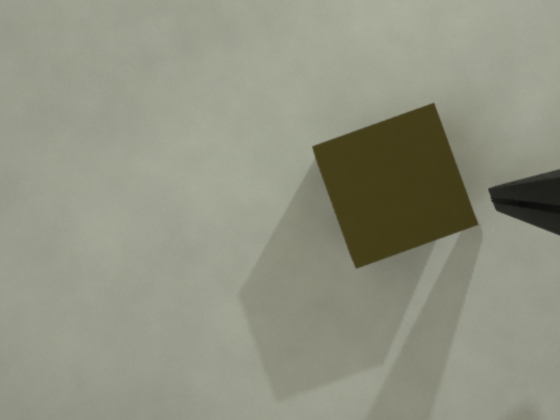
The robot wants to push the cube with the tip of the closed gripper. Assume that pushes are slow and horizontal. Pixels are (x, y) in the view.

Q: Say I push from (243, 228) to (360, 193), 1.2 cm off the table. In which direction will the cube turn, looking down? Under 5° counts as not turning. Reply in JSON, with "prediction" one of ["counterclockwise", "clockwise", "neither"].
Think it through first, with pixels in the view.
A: In the view, it goes mostly right.
The center of mass is at (386, 187).
The push's line passes through the center of mass.
Pushing right, through the center of mass, slides it with almost no turn.
Answer: {"prediction": "neither"}
